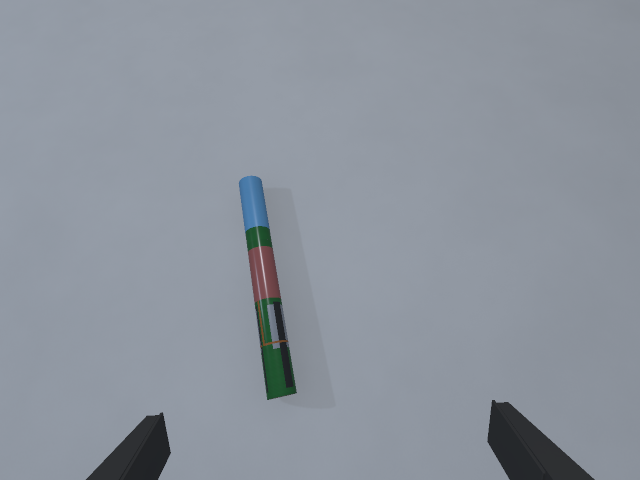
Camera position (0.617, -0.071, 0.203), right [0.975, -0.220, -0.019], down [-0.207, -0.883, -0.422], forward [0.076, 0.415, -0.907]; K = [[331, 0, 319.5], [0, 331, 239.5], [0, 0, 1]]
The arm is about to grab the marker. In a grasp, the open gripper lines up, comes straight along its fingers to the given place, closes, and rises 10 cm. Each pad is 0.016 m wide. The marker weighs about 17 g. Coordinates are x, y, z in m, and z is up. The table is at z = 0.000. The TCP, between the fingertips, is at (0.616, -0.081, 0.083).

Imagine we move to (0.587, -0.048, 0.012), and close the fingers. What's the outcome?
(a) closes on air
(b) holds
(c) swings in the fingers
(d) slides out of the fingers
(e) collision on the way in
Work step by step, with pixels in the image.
Open fingertips: (169, 365) and (356, 358)
Their height above the table: 0.012 m
Way in: clear.
The fingers overlap it by 0.012 m from their tips.
Width at the pads: 0.015 m
Once gripped, the pads press on it about 5° from head-on.
Weight: about 17 g
Center of mass: (263, 274)
The pads can hold that.
Answer: b

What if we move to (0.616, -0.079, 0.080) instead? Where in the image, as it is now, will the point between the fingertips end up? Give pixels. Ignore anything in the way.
(326, 419)

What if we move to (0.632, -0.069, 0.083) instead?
(367, 376)
